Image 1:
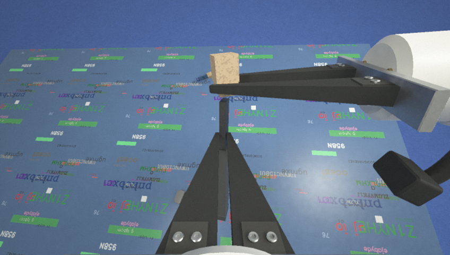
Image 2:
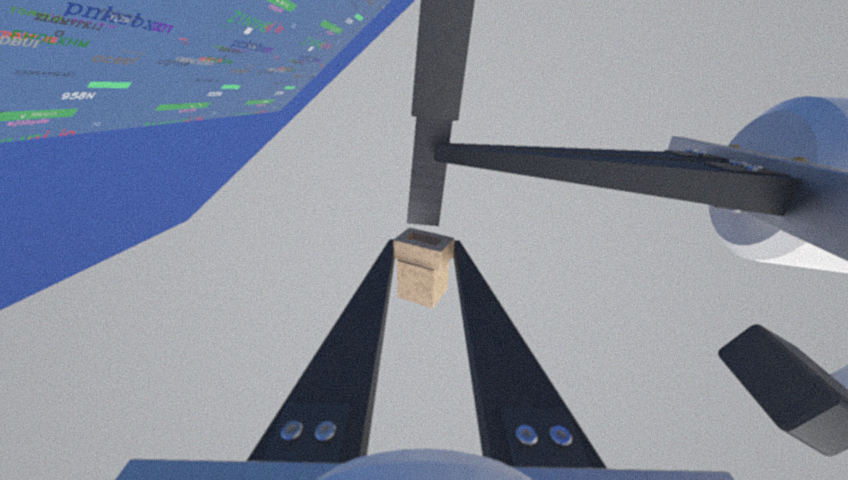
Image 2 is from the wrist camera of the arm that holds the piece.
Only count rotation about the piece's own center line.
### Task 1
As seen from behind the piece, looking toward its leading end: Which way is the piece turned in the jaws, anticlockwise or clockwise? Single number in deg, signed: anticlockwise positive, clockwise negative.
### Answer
27

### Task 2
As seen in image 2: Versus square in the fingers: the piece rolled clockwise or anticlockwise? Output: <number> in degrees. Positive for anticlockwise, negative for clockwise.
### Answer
-27

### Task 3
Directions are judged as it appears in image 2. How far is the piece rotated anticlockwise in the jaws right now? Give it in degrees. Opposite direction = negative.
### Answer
-27
